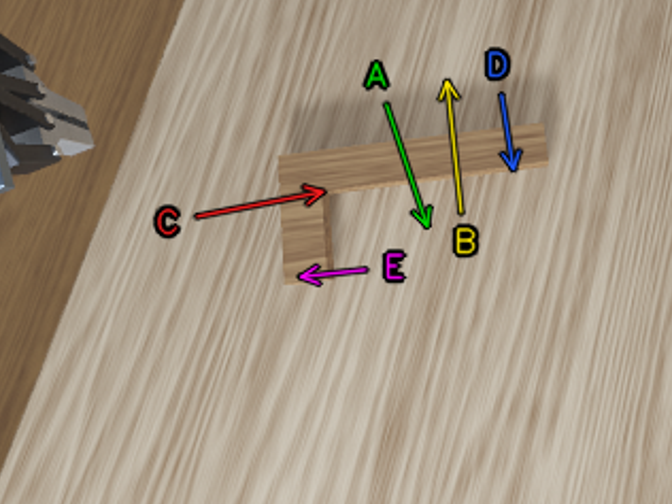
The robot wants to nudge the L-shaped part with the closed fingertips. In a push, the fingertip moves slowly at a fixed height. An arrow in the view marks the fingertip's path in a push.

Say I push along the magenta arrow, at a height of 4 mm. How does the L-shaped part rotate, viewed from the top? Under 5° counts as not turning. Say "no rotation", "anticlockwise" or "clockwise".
clockwise
